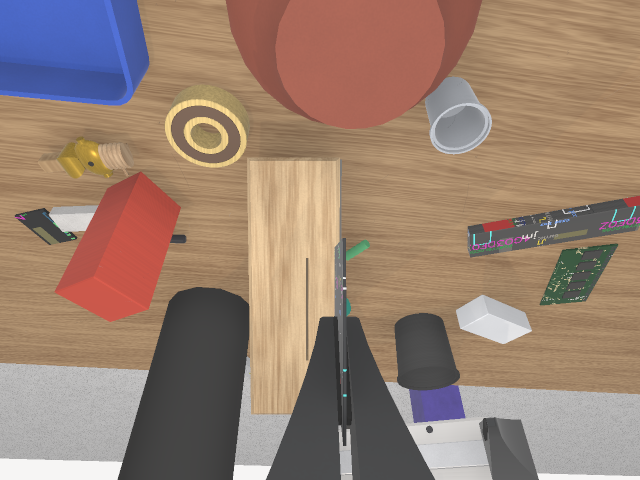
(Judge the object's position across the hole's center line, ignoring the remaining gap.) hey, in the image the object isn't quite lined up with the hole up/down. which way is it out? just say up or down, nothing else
up

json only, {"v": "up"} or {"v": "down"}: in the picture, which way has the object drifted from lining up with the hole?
{"v": "up"}

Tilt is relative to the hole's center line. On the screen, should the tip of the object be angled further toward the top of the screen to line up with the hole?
Yes

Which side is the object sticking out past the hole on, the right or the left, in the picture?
right

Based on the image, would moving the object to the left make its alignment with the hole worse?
No

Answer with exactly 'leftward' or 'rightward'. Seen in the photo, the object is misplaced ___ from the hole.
rightward
